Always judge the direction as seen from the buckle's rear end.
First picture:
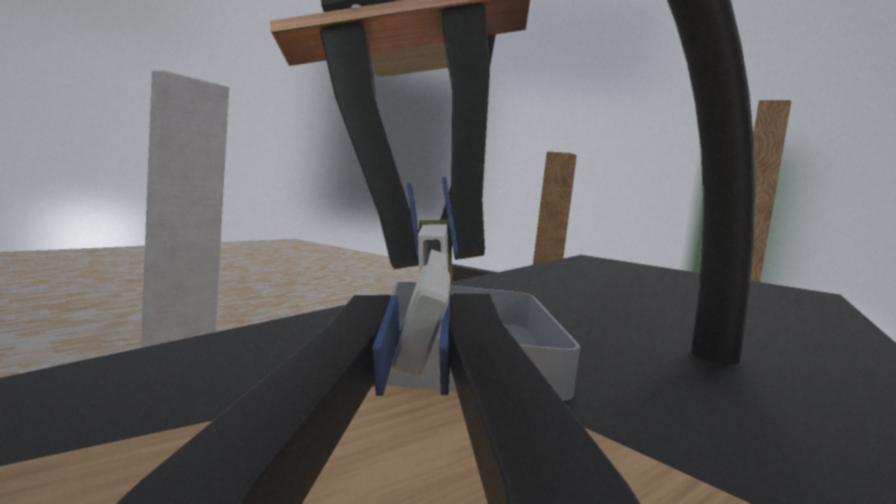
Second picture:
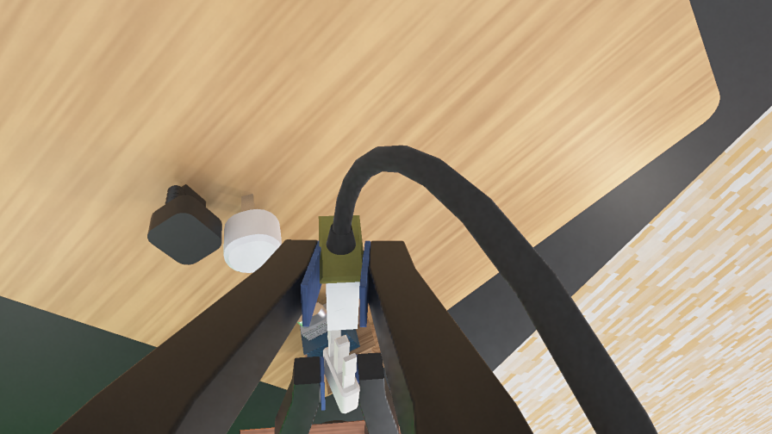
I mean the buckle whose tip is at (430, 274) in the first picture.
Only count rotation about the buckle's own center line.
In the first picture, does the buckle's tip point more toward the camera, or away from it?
Away

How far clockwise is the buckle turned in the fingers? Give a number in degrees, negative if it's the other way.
21

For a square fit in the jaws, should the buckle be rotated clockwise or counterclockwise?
Counterclockwise
